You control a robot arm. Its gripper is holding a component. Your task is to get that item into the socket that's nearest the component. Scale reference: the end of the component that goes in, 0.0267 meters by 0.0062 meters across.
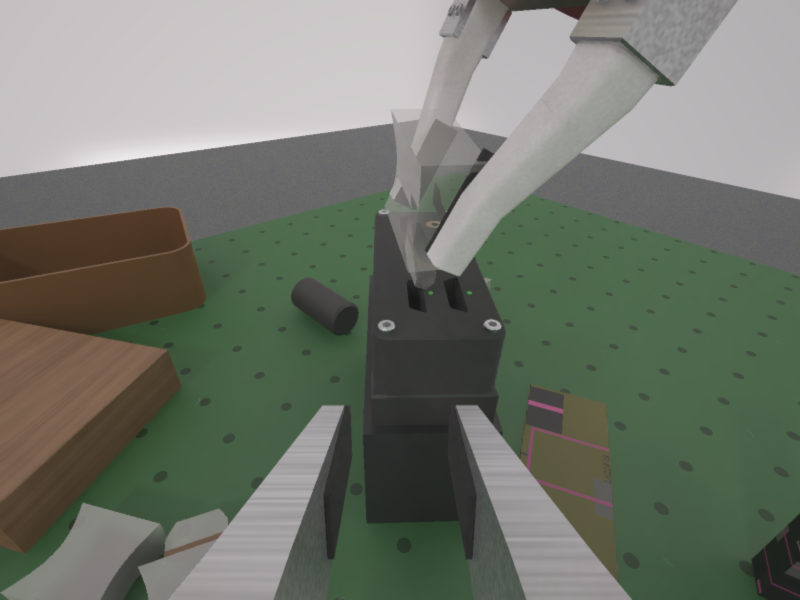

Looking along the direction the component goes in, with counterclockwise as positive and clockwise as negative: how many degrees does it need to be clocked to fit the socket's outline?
-11°
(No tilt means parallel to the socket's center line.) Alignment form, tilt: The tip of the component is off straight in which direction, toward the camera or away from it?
The tip is off straight by 11° away from the camera.
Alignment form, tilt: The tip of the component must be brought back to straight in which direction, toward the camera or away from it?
The tip must be brought back 11° toward the camera.
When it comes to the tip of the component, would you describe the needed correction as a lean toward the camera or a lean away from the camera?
Toward
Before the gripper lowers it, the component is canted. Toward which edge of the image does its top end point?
Right
